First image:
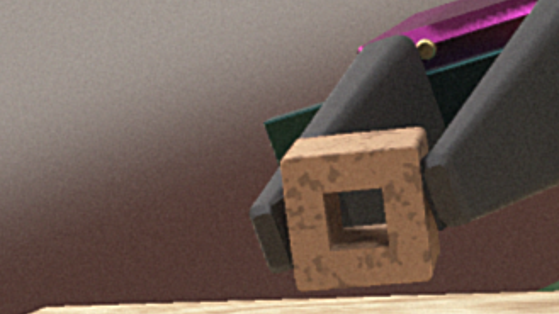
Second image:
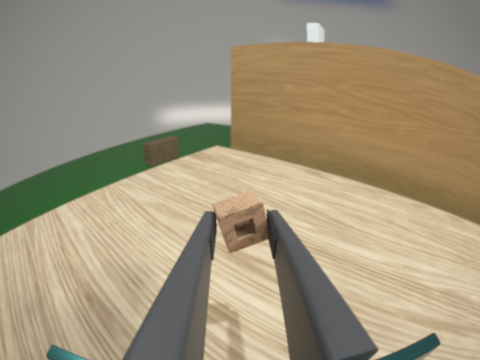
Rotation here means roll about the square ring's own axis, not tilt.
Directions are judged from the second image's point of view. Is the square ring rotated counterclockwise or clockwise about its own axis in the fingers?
Counterclockwise
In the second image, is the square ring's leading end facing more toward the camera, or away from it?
Away
